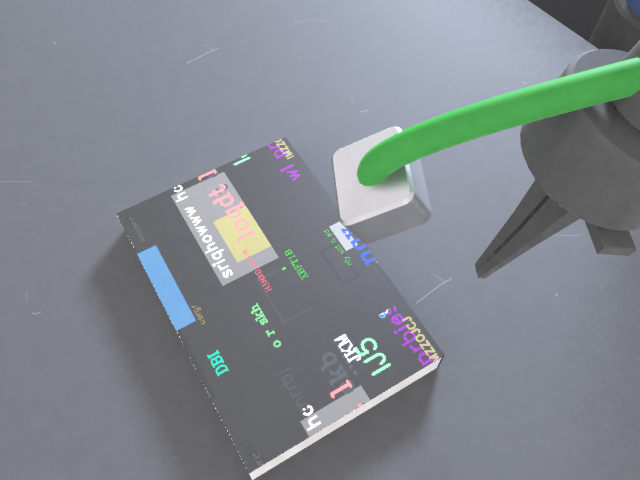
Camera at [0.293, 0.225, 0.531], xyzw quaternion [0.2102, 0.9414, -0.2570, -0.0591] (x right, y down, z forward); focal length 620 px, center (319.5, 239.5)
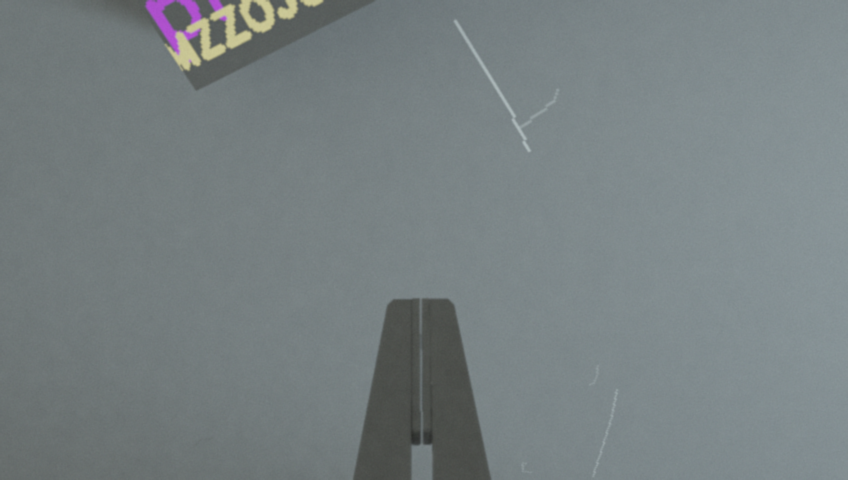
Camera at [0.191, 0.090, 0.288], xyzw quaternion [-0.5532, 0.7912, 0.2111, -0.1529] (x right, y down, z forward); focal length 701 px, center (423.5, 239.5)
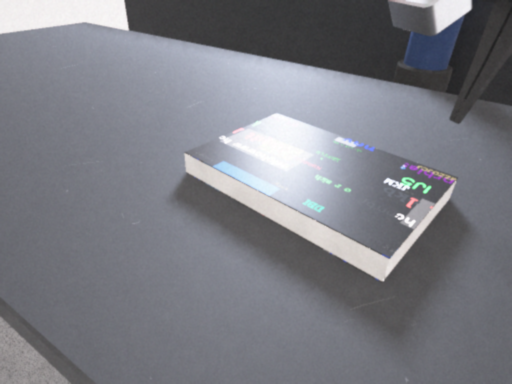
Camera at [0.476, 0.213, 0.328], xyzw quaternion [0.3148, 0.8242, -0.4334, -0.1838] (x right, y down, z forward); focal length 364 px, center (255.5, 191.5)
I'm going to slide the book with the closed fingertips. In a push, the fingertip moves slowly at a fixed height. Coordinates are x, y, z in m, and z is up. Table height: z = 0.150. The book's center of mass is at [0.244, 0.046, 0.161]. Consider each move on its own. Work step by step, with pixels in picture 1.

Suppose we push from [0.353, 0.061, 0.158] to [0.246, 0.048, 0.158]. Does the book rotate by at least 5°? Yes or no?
Center of mass: [271, 287]
Path: [117, 375] to [270, 292]
Looking along the push, its line passes 0.002 m right of the center of mass.
That leaves almost no lever to turn it.
Answer: No

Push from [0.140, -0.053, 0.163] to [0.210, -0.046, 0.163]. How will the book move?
Center of mass: [271, 287]
Path: [344, 129] to [263, 166]
Looking along the push, its line passes 0.089 m right of the center of mass.
Pushing on the right turns it counterclockwise.
Answer: It slides, and turns counterclockwise by about 10° (seen from above).

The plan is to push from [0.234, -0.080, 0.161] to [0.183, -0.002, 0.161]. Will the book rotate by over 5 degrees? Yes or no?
Center of mass: [271, 287]
Path: [218, 146] to [323, 200]
Looking along the push, its line passes 0.077 m left of the center of mass.
Pushing on the left turns it clockwise.
Answer: Yes
